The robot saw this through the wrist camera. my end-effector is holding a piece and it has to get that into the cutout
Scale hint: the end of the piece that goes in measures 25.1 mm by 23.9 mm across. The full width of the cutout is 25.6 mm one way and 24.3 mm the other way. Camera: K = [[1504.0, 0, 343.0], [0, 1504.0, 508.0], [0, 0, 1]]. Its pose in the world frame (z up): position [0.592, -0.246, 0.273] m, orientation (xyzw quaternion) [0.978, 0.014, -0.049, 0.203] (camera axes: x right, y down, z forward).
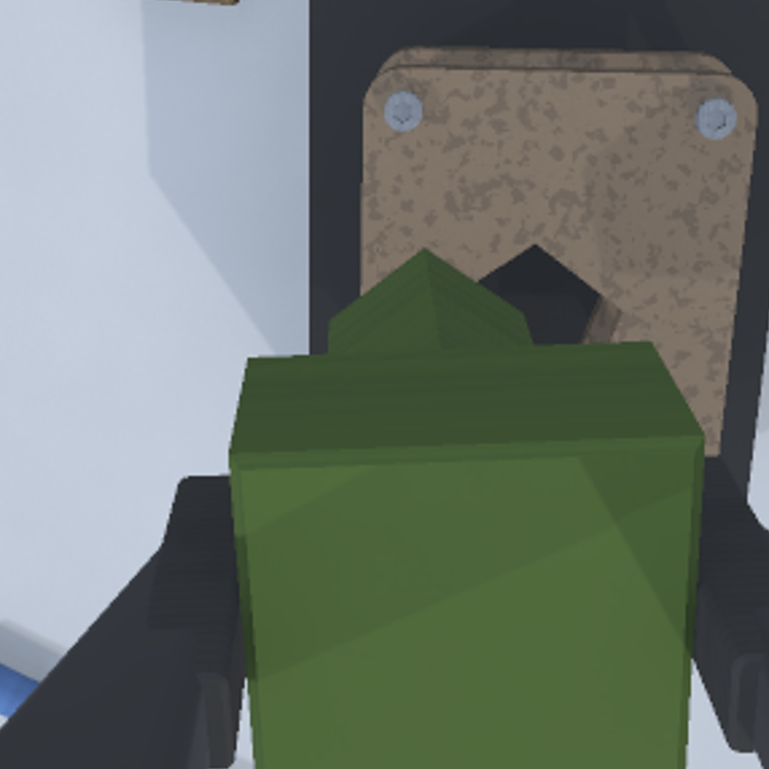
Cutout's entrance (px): (529, 336)
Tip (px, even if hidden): (426, 343)
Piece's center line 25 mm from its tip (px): (435, 411)
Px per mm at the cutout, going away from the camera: 6.8
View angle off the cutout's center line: 17°
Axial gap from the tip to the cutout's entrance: 17.4 mm
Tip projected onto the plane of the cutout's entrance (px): (432, 307)
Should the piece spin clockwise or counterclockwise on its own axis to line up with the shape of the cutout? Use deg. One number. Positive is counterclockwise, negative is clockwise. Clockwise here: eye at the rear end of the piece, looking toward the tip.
-3
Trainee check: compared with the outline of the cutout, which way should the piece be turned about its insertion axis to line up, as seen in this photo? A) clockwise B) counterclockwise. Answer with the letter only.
A
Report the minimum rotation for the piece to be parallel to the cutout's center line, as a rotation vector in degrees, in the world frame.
[-1, -5, 0]
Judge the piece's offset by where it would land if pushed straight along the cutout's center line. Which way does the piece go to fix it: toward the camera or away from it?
Away from the camera, 3.5 mm.
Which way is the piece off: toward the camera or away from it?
Toward the camera, 3.5 mm.
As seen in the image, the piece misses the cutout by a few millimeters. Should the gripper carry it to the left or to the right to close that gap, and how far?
To the right, 14.1 mm
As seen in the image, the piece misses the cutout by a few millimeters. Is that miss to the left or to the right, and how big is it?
To the left, 14.1 mm
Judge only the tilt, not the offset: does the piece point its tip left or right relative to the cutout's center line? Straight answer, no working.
Left
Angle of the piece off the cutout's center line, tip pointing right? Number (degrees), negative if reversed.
-5
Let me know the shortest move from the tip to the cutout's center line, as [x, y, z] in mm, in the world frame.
[14.0, -3.7, 0.0]
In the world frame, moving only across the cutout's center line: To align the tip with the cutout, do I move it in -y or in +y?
-y
